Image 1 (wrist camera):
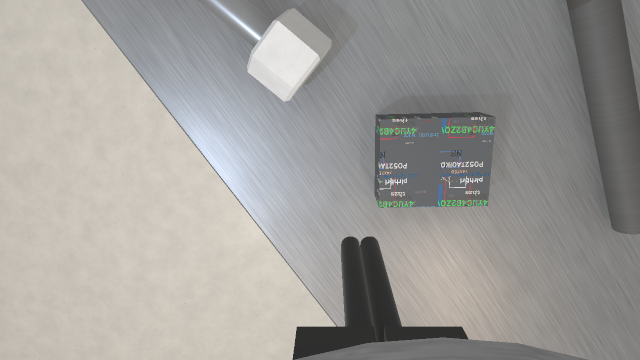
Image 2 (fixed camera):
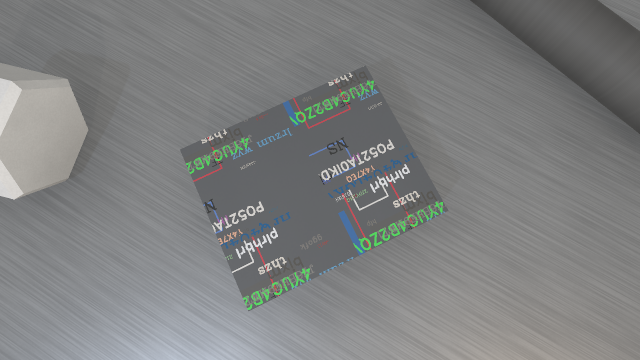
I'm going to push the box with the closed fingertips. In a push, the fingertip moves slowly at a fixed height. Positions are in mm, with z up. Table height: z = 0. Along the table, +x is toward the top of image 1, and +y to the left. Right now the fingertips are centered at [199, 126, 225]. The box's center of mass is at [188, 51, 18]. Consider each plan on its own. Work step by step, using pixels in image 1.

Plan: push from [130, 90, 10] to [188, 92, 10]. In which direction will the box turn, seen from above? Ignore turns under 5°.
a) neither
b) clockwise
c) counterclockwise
Center of mass: [430, 159]
Path: [380, 218] to [381, 156]
Looking along the push, its line passes 41 mm left of the center of mass.
Pushing on the left turns it clockwise.
Answer: b

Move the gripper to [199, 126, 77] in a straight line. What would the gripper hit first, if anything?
Path of the gripper's tip: [359, 251] to [344, 160]
Height above the table: 225 mm to 77 mm
Nothing is in the way.
Answer: Nothing

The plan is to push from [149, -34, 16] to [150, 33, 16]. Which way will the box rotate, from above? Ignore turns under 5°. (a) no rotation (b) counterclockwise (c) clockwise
Center of mass: [430, 159]
Path: [523, 201] to [446, 200]
Looking along the push, its line passes 37 mm left of the center of mass.
Pushing on the left turns it clockwise.
Answer: c

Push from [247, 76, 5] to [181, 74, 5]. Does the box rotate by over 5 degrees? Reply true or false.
Center of mass: [430, 159]
Path: [401, 86] to [399, 162]
Looking along the push, its line passes 24 mm right of the center of mass.
Pushing on the right turns it counterclockwise.
Answer: true

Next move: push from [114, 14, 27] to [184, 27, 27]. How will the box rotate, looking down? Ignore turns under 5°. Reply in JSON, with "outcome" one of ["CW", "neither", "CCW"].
Center of mass: [430, 159]
Path: [468, 242] to [461, 166]
Looking along the push, its line passes 23 mm right of the center of mass.
Pushing on the right turns it counterclockwise.
Answer: {"outcome": "CCW"}

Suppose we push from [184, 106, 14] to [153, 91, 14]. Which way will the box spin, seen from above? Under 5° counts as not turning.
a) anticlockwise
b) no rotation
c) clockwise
Center of mass: [430, 159]
Path: [364, 161] to [380, 196]
Looking along the push, its line passes 51 mm right of the center of mass.
Pushing on the right turns it counterclockwise.
Answer: a

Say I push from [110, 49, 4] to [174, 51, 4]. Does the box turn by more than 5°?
Center of mass: [430, 159]
Path: [422, 237] to [425, 170]
Looking along the push, its line passes 1 mm left of the center of mass.
That leaves almost no lever to turn it.
Answer: No
